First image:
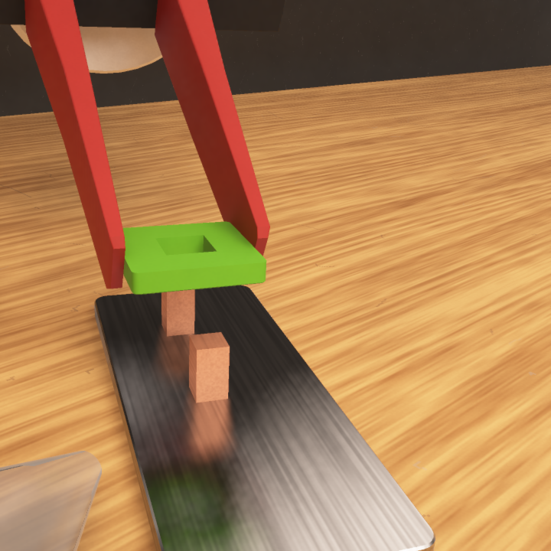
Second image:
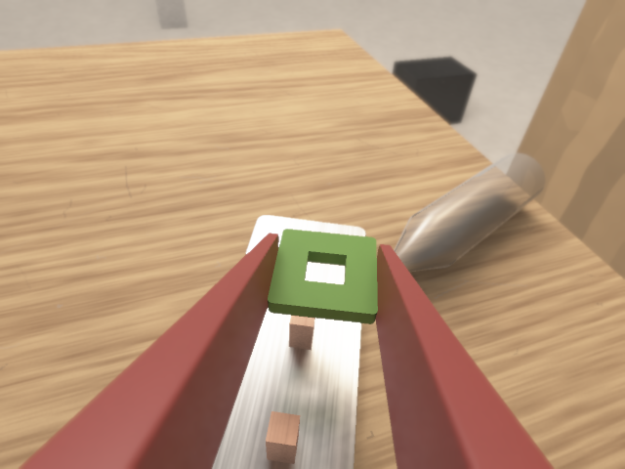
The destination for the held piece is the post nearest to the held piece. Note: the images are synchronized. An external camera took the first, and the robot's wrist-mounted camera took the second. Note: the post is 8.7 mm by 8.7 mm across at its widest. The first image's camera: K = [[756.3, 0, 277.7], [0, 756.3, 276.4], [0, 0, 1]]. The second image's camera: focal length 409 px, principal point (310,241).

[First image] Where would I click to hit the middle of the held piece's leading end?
(185,265)
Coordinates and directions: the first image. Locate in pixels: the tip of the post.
(209,340)
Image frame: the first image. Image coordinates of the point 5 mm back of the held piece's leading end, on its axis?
(185,246)
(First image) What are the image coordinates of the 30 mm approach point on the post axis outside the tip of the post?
(211,232)
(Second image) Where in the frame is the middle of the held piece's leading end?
(324,278)
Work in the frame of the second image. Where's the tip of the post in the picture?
(303,315)
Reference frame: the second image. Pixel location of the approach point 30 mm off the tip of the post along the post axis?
(306,258)
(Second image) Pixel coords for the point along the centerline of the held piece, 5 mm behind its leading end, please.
(326,268)
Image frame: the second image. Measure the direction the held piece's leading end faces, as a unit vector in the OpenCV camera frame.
[-0.05, 0.71, 0.70]
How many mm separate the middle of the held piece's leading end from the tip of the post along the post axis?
21.8 mm
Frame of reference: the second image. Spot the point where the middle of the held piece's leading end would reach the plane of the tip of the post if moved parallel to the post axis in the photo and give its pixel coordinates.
(320,317)
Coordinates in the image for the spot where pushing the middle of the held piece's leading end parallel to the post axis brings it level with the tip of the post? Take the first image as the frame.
(185,343)
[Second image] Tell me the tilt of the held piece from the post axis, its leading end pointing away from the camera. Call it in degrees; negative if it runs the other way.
0
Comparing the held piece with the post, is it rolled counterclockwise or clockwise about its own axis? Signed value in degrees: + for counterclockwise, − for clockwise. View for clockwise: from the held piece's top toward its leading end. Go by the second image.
+2
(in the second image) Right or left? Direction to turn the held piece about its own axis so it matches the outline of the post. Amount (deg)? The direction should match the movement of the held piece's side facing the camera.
2 degrees left
